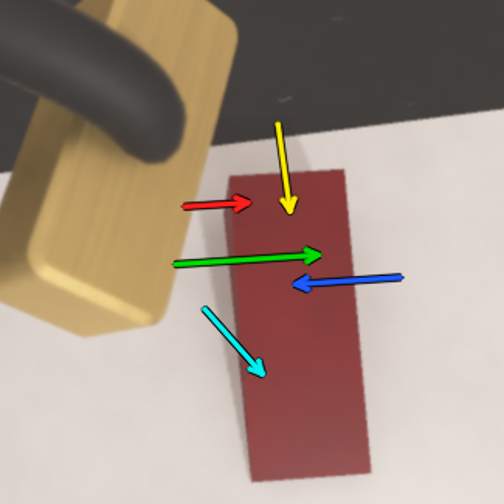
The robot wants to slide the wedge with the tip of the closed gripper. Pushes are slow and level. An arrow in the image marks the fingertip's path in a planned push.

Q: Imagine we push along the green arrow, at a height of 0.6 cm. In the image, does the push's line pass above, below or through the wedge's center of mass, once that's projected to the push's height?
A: Above it

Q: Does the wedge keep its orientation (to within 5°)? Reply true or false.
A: false
